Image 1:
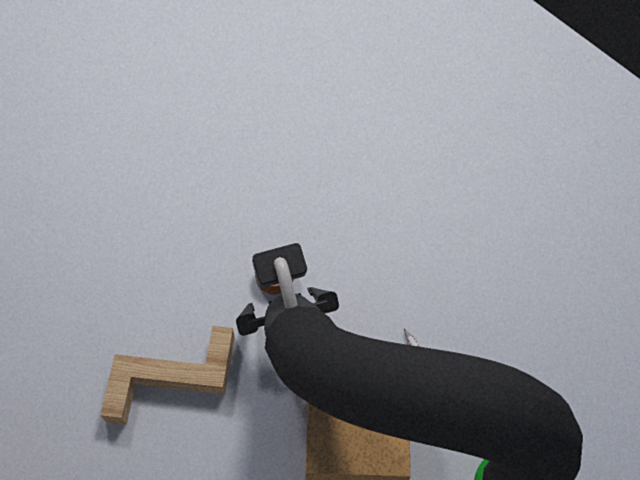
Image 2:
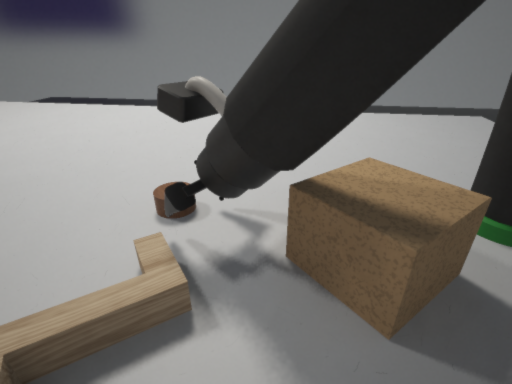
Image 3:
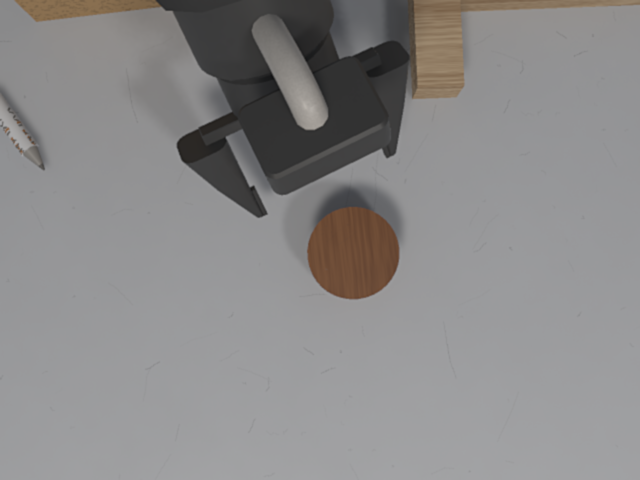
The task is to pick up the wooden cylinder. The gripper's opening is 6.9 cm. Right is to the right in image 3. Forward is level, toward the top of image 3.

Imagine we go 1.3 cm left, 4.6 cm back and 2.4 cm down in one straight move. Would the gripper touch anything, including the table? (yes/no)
yes
